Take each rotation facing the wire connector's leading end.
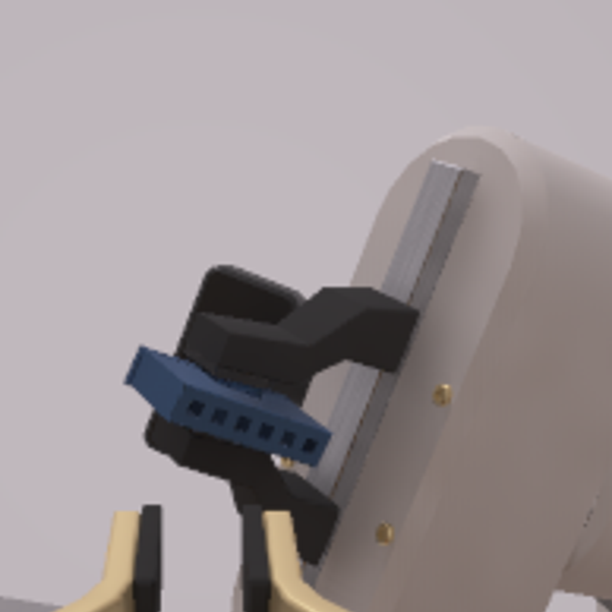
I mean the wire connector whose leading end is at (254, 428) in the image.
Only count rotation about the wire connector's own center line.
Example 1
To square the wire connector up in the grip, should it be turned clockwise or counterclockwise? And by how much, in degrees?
4.1° counterclockwise
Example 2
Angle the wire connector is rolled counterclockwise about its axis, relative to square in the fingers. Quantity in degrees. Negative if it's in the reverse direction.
-4.1
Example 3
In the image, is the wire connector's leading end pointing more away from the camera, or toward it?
toward
